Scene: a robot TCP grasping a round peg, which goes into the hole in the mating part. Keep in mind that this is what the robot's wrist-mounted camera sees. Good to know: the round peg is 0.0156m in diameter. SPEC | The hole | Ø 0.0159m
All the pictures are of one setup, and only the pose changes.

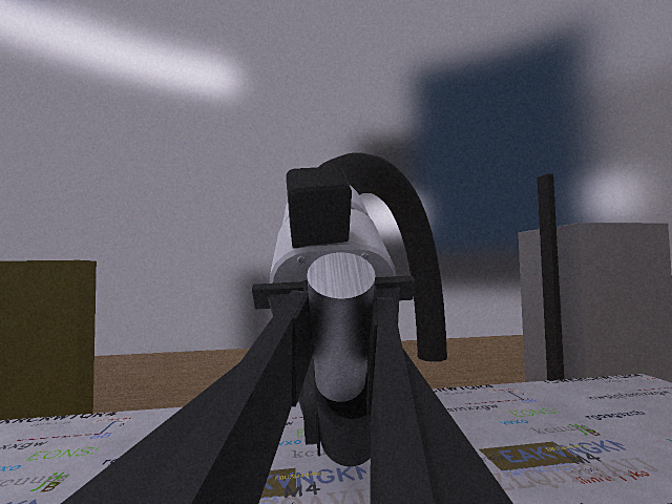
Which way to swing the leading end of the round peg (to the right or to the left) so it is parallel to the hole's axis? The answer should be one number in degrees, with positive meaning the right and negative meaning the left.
0

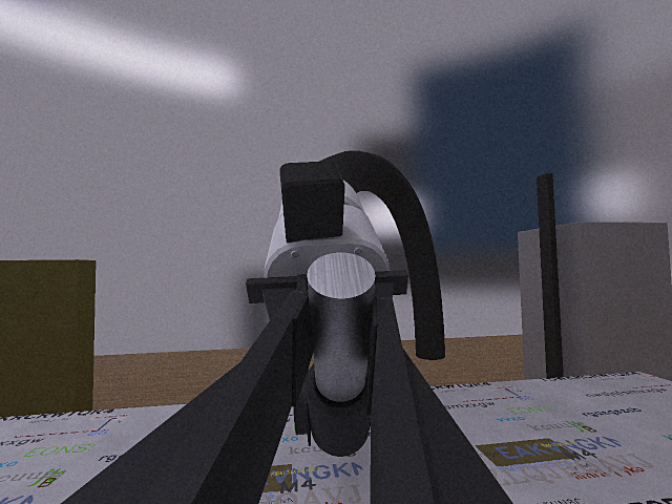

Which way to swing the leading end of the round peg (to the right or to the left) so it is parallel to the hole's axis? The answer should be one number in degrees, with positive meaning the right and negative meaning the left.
0

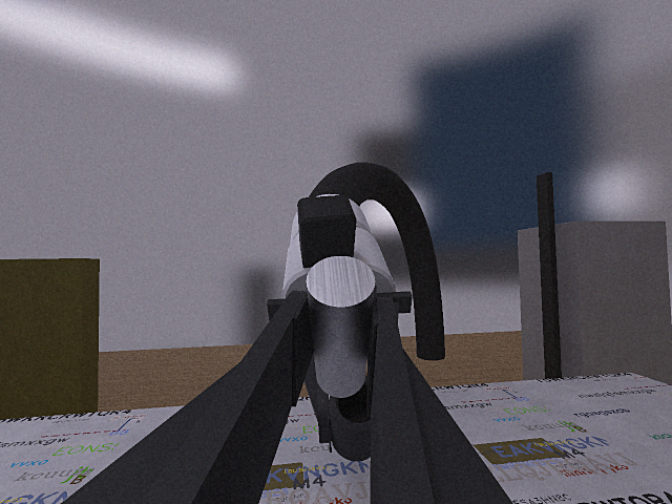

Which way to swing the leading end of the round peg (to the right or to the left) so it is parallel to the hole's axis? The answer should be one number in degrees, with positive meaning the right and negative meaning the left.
0

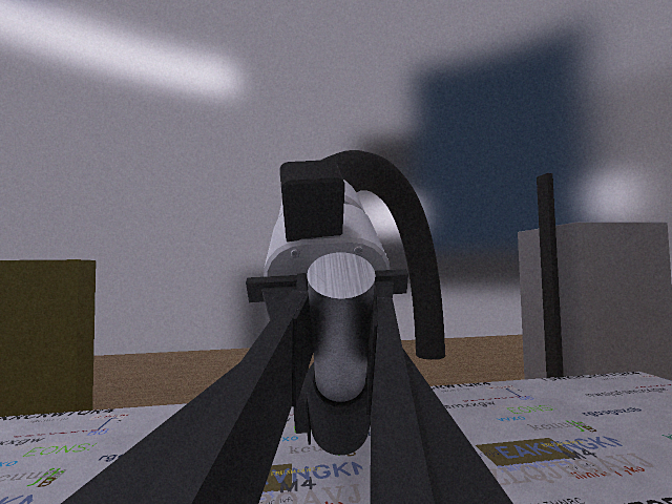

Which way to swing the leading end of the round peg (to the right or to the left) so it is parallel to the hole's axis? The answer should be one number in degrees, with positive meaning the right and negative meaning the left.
0

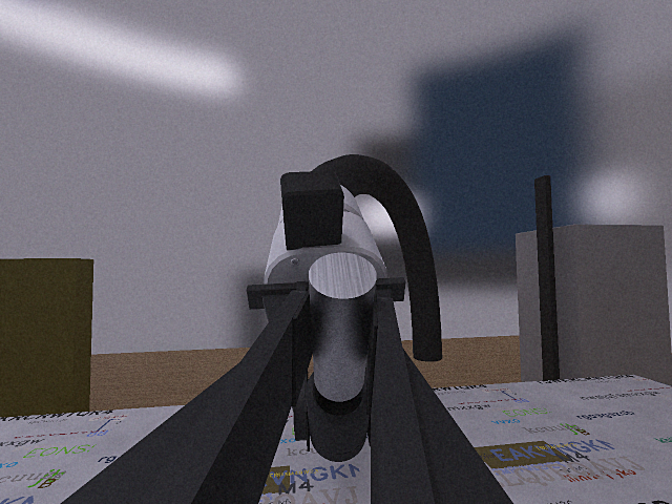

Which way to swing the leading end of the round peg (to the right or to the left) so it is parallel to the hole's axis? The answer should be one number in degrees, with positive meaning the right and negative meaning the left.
0

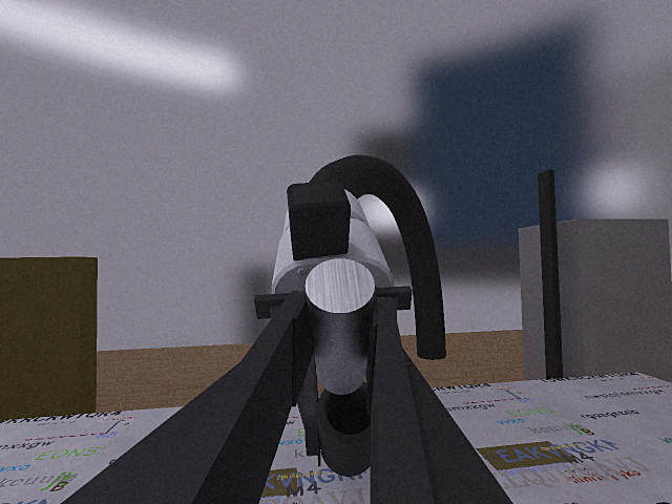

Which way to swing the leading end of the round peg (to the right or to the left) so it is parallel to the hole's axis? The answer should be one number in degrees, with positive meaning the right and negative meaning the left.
0

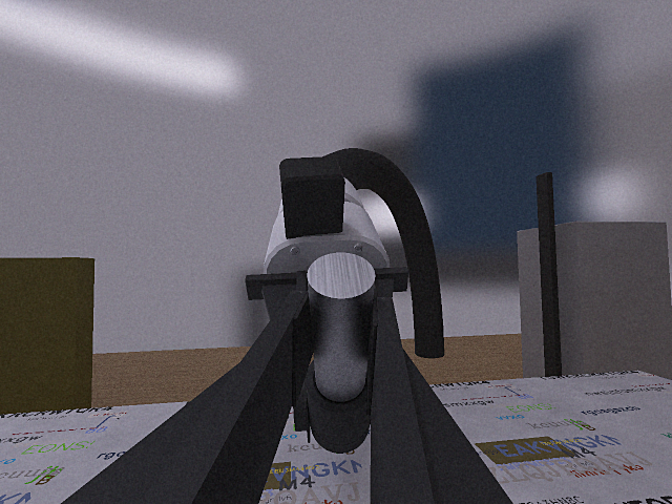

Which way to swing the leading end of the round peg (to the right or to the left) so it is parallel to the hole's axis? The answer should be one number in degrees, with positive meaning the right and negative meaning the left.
0

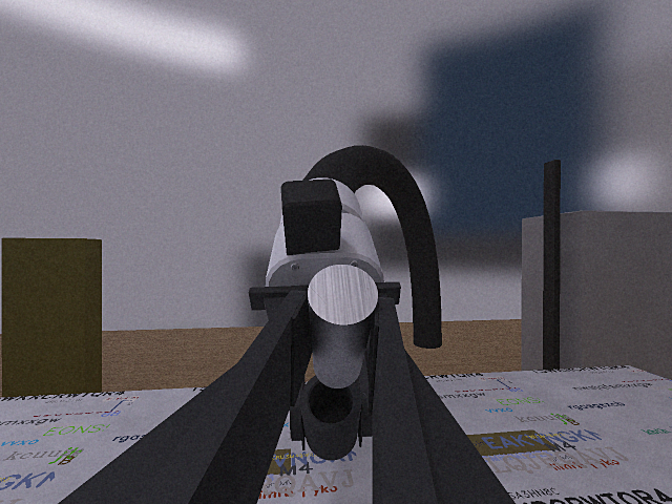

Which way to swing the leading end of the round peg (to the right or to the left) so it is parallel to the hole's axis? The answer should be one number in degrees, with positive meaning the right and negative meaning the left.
+1
